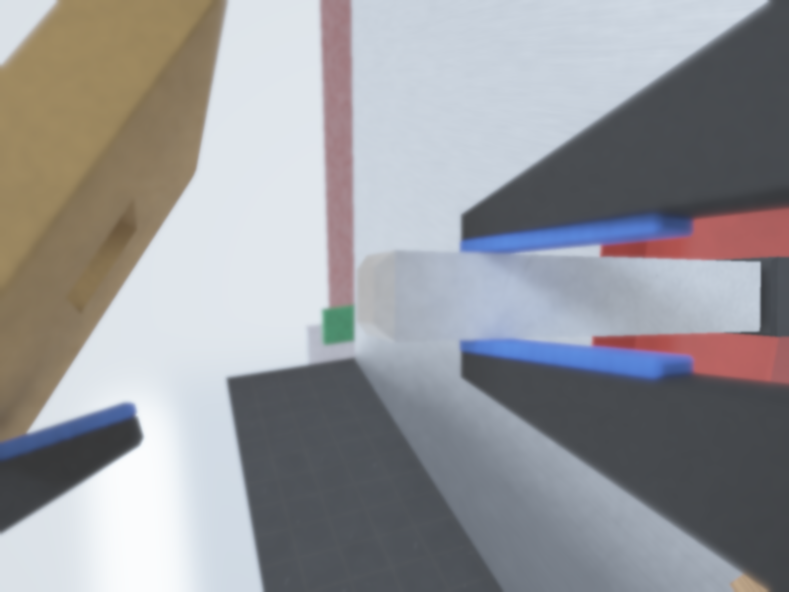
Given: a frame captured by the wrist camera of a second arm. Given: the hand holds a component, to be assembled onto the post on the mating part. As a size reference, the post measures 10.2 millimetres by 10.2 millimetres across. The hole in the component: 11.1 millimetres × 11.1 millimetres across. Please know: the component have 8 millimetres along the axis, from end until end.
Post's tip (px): (364, 295)
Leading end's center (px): (105, 259)
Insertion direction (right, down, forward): [0.94, 0.00, 0.35]
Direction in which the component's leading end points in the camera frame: [0.83, 0.48, 0.27]
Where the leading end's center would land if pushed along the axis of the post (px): (363, 265)
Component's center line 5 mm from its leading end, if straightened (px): (48, 258)
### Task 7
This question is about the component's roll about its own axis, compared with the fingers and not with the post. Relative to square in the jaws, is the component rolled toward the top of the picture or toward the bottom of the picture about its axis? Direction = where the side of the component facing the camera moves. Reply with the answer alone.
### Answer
Down
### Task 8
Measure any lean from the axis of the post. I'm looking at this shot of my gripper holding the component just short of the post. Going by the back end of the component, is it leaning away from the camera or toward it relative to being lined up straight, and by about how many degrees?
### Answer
Away from the camera, 4°
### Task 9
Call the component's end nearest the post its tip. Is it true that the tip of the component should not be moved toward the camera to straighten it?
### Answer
Yes
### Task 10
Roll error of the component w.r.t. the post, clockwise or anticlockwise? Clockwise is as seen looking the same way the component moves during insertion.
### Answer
Anticlockwise
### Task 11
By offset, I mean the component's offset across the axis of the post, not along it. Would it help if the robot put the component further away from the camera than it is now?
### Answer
No
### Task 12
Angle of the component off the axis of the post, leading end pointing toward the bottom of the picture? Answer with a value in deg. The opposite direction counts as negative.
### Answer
29
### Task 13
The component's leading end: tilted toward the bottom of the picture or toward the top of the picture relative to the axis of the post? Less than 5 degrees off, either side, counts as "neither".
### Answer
Down
